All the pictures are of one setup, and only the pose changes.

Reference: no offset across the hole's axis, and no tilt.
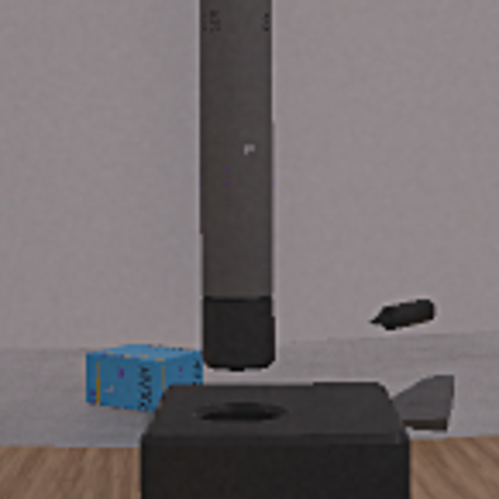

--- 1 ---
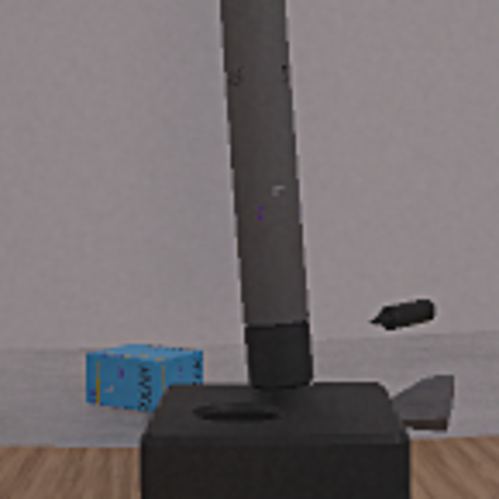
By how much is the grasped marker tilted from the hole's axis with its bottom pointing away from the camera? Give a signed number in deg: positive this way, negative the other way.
-1
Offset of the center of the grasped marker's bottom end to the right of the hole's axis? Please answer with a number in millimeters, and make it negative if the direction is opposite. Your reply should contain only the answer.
8.4
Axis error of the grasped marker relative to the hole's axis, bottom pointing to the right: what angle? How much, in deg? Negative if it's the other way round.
4
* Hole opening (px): [239, 412]
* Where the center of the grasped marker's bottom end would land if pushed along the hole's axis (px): [281, 389]
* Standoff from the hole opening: 0.9 mm

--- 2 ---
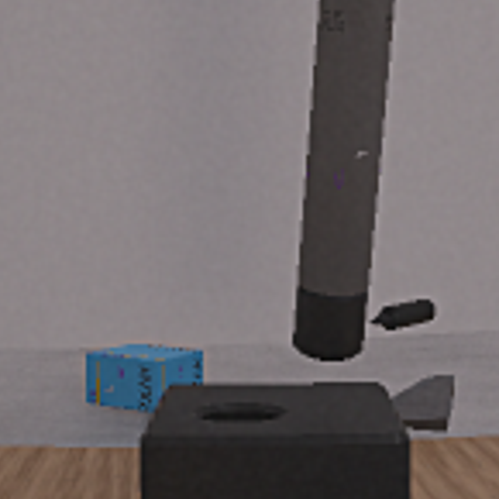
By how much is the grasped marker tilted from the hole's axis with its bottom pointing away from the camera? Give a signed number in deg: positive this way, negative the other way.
14
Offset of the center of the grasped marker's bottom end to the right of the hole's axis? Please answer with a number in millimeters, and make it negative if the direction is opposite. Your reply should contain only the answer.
16.9
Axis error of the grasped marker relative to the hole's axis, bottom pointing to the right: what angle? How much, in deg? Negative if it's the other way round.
-4
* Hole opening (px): [239, 412]
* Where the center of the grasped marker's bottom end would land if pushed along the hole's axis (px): [327, 404]
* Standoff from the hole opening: 10.9 mm

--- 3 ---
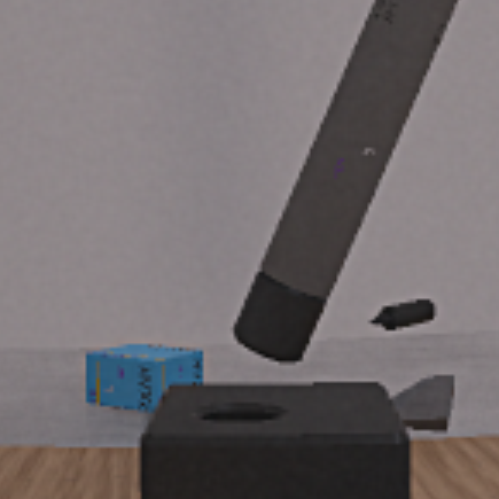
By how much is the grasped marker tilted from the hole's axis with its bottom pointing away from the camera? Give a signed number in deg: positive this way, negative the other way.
7
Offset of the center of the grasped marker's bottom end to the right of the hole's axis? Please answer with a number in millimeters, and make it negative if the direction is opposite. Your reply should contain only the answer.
4.9
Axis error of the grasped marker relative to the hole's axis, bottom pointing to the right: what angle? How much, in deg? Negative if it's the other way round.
-23
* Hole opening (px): [239, 412]
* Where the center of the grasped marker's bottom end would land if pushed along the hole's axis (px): [266, 421]
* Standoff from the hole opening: 13.4 mm

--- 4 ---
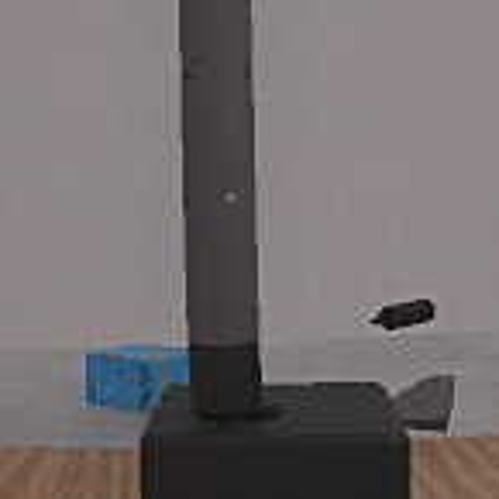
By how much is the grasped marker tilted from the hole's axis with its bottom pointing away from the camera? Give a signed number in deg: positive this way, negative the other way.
1
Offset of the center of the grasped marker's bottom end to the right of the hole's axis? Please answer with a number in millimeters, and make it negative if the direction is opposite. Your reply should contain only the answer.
-2.5
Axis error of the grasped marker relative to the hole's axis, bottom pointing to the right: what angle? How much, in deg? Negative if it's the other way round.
1
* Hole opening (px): [239, 412]
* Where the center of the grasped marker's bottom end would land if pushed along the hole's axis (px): [226, 411]
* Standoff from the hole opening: 0.3 mm

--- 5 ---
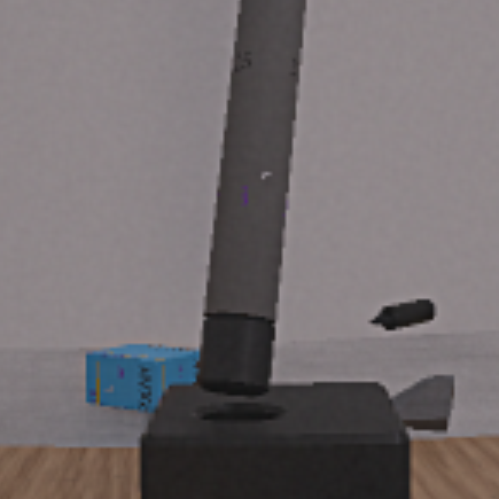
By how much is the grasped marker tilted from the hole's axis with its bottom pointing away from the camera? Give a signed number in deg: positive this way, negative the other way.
-18
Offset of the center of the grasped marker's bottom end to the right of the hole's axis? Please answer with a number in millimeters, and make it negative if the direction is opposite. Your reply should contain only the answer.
-1.2
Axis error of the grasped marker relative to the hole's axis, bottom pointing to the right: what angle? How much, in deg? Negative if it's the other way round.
-6
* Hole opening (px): [239, 412]
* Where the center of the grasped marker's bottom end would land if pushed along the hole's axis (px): [233, 416]
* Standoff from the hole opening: 4.7 mm

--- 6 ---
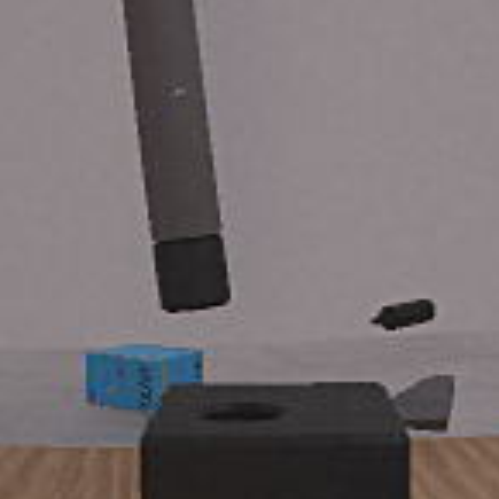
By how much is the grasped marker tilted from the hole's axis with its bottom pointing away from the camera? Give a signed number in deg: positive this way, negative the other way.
-2
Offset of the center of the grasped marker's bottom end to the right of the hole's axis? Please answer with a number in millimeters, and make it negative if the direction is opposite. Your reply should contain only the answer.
-7.8
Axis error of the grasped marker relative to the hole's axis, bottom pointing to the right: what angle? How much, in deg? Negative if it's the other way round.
7
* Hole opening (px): [239, 412]
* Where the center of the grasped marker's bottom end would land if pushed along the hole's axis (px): [198, 408]
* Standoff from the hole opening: 19.6 mm

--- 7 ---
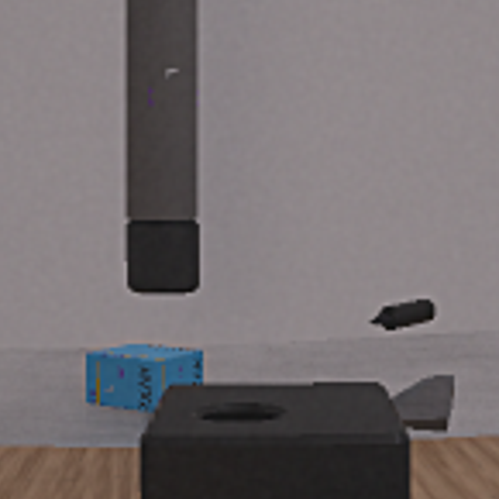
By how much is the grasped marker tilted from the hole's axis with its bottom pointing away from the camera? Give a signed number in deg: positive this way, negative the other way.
0
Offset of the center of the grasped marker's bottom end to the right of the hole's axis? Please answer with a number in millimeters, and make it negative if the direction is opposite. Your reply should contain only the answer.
-13.9
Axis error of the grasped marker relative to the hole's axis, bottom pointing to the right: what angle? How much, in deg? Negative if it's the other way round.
0
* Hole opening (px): [239, 412]
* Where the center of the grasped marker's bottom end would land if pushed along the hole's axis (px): [165, 411]
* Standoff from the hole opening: 23.1 mm
